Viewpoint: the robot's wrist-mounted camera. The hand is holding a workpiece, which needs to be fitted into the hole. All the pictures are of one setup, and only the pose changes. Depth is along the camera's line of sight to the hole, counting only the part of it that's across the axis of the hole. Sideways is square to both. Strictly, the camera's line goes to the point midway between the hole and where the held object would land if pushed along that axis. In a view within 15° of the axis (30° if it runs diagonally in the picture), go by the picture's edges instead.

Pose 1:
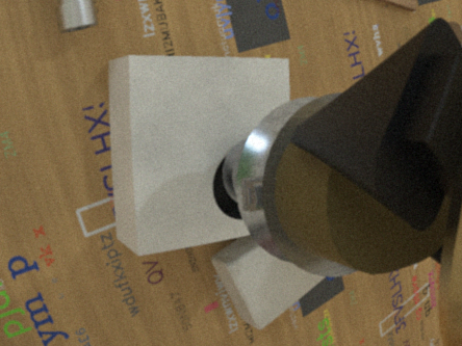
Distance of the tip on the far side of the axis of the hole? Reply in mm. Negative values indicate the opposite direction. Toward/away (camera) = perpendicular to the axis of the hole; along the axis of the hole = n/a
0.7
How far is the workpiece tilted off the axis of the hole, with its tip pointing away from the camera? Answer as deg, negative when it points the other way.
9
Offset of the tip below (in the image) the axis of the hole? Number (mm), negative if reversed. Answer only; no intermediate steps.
-5.9
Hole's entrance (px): [244, 184]
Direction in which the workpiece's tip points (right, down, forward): [-0.43, 0.10, 0.90]

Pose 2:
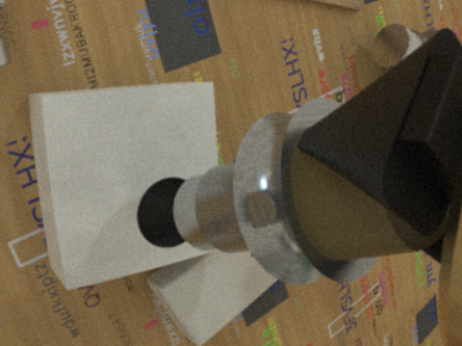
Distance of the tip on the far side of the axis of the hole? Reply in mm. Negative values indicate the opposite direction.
0.4
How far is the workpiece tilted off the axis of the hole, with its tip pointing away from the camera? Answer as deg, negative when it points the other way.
-1
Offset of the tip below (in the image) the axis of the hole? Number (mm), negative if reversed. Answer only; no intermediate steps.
-5.6
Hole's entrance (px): [170, 213]
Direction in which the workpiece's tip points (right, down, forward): [-0.72, 0.30, 0.63]

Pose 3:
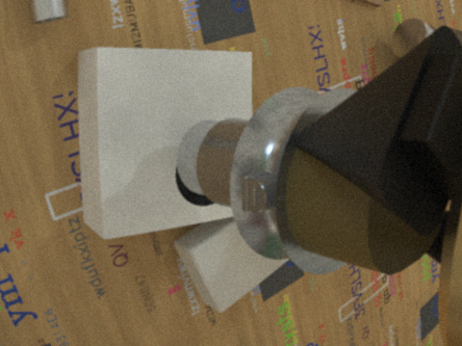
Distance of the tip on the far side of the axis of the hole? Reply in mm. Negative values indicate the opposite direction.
-15.2
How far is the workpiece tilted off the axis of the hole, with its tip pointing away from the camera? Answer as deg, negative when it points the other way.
-6
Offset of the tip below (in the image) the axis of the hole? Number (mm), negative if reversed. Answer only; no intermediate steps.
-6.2
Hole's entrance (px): [206, 172]
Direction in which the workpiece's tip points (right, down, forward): [-0.69, -0.01, 0.72]

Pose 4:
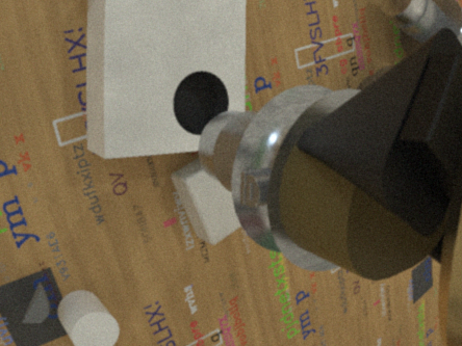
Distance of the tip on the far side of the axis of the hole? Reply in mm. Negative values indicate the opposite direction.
-6.9
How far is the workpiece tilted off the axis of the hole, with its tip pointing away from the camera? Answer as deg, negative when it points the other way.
1
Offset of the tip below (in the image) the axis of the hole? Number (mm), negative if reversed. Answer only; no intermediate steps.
16.9
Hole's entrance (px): [201, 103]
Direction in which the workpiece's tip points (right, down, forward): [-0.57, -0.07, 0.82]

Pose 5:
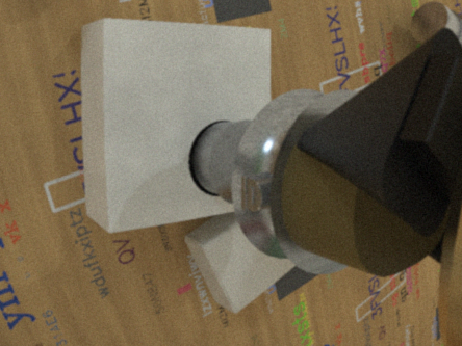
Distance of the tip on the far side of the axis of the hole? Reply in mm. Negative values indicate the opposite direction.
0.2
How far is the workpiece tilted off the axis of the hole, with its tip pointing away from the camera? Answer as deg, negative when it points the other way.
0
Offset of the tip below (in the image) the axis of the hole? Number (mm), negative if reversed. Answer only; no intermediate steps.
-0.5
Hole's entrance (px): [222, 158]
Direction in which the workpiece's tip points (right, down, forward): [-0.60, 0.00, 0.80]

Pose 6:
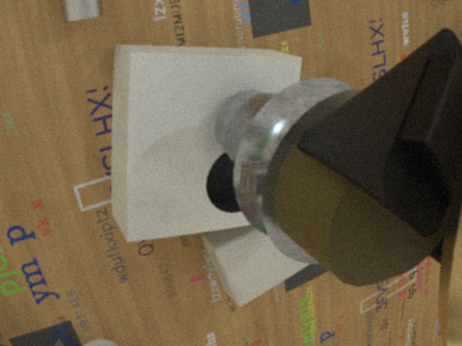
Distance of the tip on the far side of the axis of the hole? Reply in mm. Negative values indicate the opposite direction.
-15.1
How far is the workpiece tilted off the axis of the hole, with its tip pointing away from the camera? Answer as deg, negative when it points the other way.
0
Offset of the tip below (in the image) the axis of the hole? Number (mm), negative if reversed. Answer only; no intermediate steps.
-21.8
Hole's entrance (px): [239, 180]
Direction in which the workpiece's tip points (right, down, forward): [-0.46, -0.20, 0.86]

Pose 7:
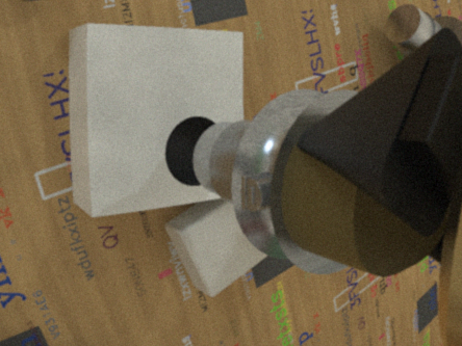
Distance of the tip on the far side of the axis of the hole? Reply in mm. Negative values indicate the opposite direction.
0.0
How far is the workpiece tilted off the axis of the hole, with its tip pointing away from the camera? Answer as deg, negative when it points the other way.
0
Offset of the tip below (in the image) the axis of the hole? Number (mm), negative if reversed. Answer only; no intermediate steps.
0.0
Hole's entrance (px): [196, 151]
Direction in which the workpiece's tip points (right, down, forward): [-0.60, 0.00, 0.80]

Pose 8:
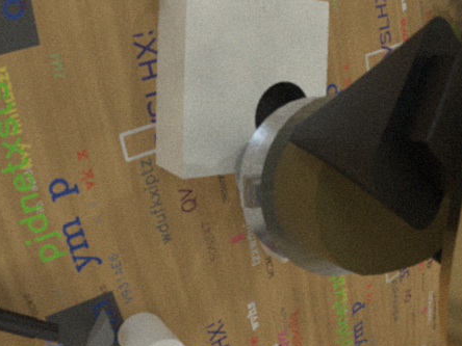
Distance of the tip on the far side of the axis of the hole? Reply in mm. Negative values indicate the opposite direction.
-6.7
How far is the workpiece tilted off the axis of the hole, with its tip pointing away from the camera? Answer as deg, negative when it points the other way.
16
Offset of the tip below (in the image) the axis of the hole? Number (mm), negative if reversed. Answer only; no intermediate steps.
25.1
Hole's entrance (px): [283, 116]
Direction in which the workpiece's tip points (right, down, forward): [-0.35, 0.09, 0.93]
